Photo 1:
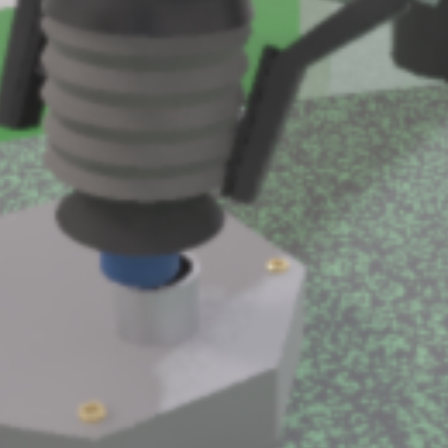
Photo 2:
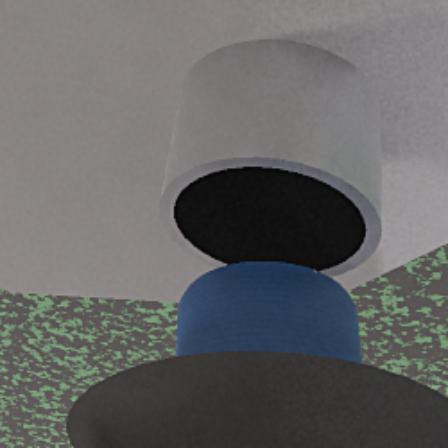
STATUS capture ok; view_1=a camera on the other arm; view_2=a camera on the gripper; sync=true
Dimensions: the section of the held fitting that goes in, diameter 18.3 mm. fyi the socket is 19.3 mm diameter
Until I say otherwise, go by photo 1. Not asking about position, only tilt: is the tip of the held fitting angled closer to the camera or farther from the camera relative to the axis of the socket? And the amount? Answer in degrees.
farther, 2 degrees
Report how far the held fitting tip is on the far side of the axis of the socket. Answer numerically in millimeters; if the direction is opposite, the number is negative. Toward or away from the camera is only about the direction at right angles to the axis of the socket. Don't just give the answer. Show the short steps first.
Photo 1: tip at (139, 267), socket at (153, 268)
Photo 2: tip at (266, 306), socket at (268, 224)
Let g be the gap along the axis, d the offset away from photo 1's camera, and s the offset to the right in photo 1
s ≈ -3.2 mm
In photo 1 it looks 0.3 mm out along the axis: 0.87 g + 0.5 d = 0.3
In photo 2 it looks 8.2 mm out along the axis: 0.84 g - 0.47 d - 0.25 s = 8.2
Solving: g = 4.6 mm, d = -7.5 mm
=> -7.5
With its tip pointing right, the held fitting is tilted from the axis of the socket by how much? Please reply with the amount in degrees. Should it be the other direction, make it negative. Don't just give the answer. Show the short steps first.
Tip at (139, 267)
50 mm back along its center line: (145, 58)
If it were straight, that would be at (125, 56)
The difference has a component of 20.3 px right
At about 4.89 px/mm, that's 20.3 / 4.89 = 4.2 mm
Its back end leans asin(4.2 / 50) = 5° that way, so its tip points left
=> -5
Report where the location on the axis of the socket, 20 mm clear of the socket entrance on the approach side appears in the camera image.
(148, 192)
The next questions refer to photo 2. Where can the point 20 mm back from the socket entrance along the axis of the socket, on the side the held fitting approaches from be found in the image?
(250, 424)
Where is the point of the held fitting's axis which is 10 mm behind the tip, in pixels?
(268, 402)
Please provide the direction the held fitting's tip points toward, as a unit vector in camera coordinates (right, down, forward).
[0.08, -0.68, 0.73]
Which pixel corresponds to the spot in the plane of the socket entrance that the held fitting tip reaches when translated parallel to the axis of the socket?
(270, 266)
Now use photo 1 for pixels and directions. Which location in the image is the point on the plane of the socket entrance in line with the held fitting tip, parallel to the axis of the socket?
(140, 285)
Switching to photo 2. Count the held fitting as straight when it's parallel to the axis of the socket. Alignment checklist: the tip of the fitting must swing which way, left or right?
right
